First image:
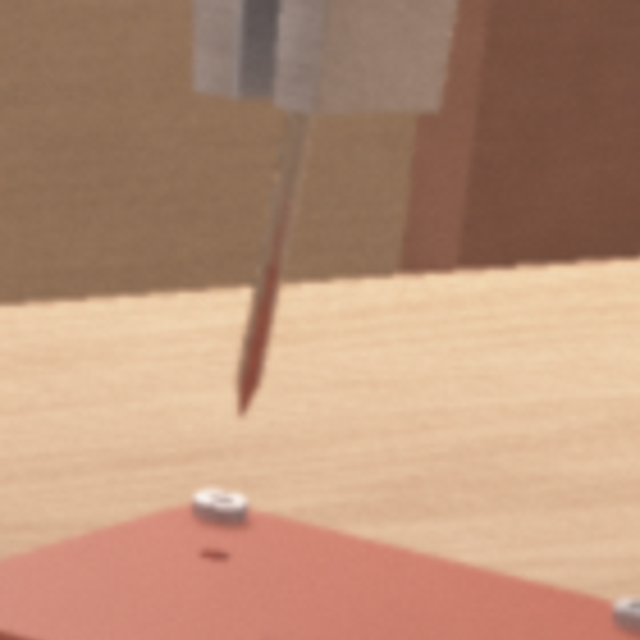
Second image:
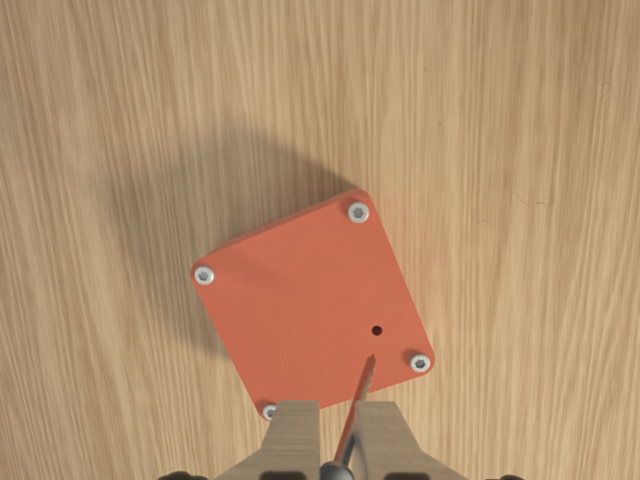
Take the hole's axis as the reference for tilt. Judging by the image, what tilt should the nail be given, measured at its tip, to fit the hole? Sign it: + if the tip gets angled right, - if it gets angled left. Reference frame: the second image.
-10°
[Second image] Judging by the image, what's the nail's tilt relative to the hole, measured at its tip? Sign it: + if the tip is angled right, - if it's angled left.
10°
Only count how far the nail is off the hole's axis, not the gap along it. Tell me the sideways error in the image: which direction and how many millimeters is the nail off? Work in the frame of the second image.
Left, 2.0 mm
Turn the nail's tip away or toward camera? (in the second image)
toward
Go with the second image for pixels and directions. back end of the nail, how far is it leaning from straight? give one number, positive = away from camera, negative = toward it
-3°
